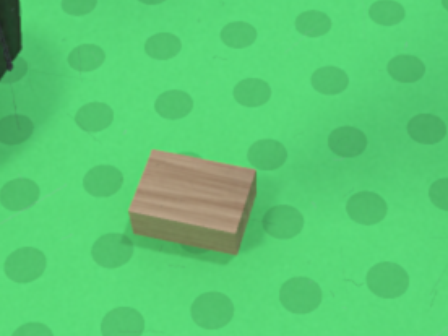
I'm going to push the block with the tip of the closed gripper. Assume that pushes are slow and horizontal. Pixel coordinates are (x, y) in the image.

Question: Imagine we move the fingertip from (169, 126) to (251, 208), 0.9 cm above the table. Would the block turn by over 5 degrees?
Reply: Yes.
